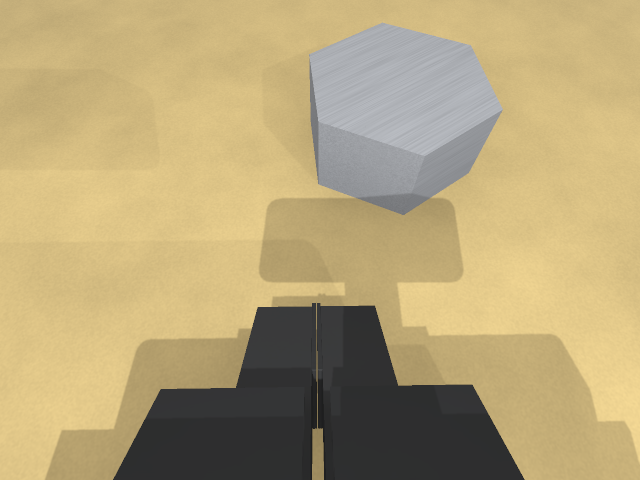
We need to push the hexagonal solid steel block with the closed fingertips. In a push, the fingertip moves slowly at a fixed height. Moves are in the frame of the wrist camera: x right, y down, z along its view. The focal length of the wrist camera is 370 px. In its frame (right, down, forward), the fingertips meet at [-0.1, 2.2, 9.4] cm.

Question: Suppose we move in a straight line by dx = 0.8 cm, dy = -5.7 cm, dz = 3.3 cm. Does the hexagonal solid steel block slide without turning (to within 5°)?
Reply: No

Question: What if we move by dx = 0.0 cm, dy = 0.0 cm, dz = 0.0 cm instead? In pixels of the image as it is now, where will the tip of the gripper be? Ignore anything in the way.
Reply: [316, 326]
